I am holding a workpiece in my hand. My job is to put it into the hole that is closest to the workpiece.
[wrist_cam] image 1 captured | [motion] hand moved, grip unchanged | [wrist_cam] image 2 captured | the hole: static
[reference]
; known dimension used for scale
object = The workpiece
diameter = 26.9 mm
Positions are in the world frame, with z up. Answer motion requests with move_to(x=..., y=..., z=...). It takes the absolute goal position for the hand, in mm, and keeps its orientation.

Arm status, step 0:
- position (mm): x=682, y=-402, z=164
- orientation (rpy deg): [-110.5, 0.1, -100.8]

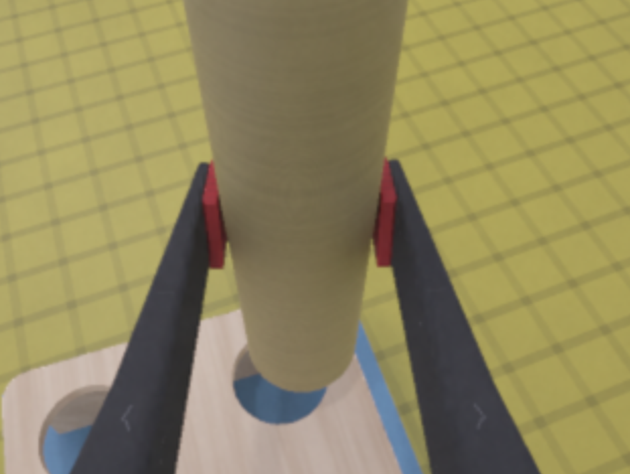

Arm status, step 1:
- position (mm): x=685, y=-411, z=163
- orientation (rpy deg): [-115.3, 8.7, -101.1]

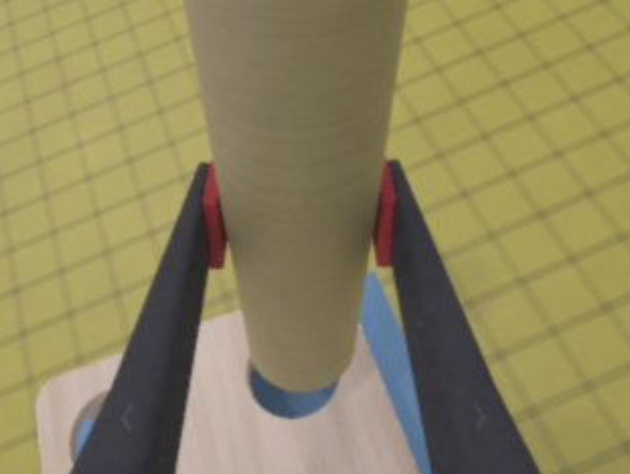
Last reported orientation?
[-115.3, 8.7, -101.1]
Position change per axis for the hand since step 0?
x=3, y=-9, z=-1
